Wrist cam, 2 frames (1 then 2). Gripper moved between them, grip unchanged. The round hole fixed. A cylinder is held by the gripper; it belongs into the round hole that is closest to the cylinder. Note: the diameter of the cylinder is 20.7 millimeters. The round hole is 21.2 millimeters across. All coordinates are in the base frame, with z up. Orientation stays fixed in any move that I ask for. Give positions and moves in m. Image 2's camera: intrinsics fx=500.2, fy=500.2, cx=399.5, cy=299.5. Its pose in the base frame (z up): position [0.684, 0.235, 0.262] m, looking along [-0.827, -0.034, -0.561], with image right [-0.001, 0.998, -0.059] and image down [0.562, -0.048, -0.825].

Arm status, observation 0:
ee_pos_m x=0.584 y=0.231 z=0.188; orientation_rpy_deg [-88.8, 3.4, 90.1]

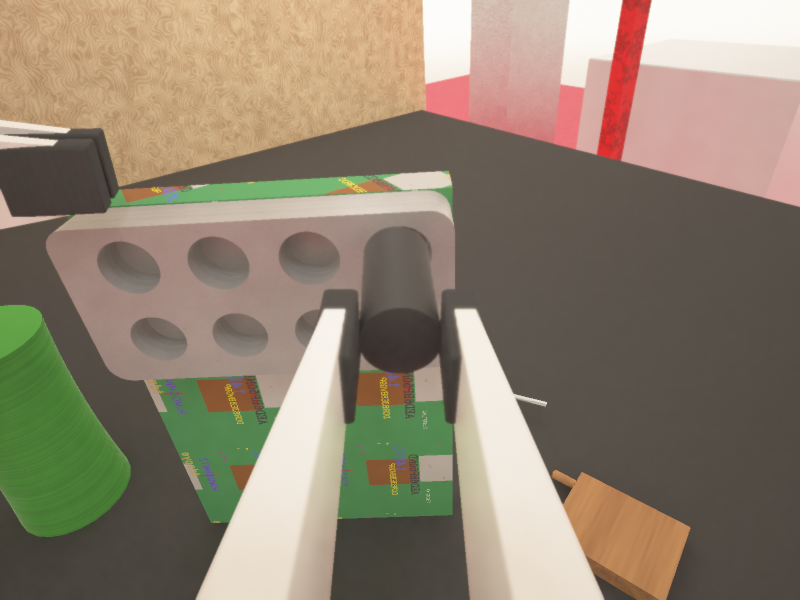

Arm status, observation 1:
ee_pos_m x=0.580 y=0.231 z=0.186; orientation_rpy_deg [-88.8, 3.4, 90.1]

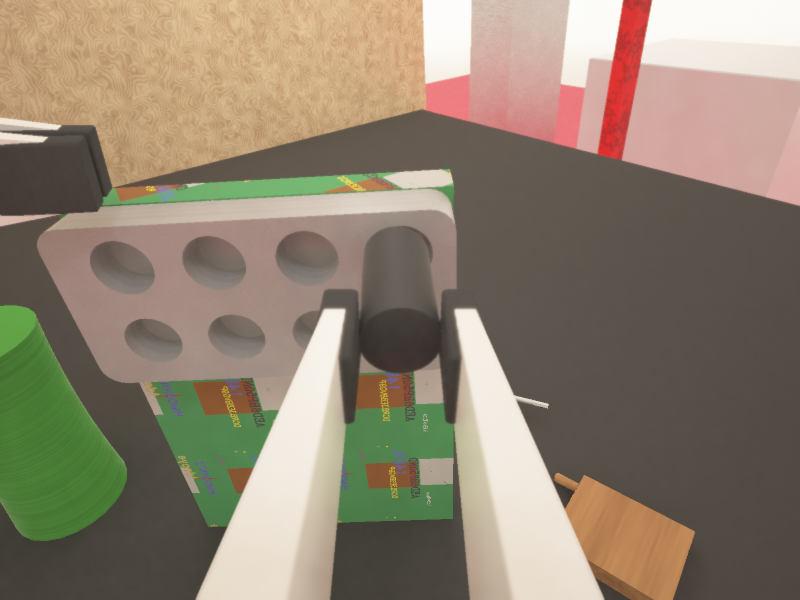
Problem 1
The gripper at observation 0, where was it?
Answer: x=0.584 y=0.231 z=0.188
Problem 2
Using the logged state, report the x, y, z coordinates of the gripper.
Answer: x=0.580 y=0.231 z=0.186
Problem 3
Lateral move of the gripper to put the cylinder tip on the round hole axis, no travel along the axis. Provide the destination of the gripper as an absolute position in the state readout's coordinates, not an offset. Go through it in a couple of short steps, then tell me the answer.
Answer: Now at x=0.580 y=0.231 z=0.186
Move by x=0.000 y=0.002 z=-0.004
x: 0.580 + 0.000 = 0.580
y: 0.231 + 0.002 = 0.233
z: 0.186 - 0.004 = 0.182
Answer: x=0.580 y=0.233 z=0.182
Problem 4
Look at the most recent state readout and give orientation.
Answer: [-88.8, 3.4, 90.1]
